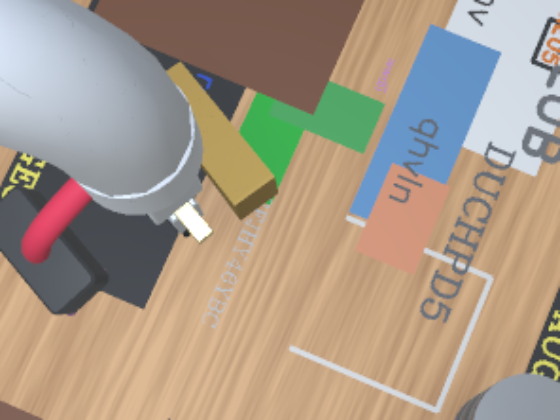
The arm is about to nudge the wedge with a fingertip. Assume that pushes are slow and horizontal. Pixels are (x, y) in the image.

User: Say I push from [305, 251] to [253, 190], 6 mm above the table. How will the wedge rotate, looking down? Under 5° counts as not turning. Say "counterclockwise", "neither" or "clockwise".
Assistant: neither
